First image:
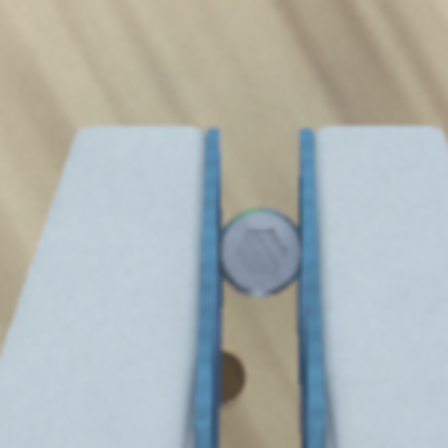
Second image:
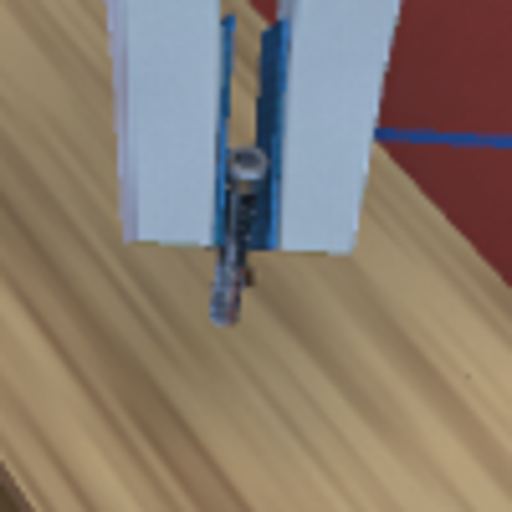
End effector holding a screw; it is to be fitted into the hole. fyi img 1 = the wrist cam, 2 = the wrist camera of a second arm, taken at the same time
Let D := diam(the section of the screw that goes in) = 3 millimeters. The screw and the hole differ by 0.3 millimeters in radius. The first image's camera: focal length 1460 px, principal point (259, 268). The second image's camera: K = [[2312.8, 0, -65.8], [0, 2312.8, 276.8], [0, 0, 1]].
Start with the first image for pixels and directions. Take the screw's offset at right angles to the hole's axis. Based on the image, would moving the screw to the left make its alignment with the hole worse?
No
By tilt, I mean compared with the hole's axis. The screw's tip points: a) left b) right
a
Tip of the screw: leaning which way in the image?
Left
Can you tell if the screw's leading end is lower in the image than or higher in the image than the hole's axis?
higher
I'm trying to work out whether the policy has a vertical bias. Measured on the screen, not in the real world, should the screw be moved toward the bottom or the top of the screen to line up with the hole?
Bottom
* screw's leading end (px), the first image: (246, 273)
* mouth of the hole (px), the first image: (219, 377)
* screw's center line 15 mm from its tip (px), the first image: (256, 259)
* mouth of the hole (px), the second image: (236, 273)
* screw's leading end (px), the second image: (223, 317)
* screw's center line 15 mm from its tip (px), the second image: (239, 208)
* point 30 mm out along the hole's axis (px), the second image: (286, 48)
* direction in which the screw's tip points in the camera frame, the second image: [-0.01, 0.70, 0.71]
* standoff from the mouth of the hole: 0.6 mm
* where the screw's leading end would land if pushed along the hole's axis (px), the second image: (222, 321)
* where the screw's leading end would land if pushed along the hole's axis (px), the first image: (247, 273)
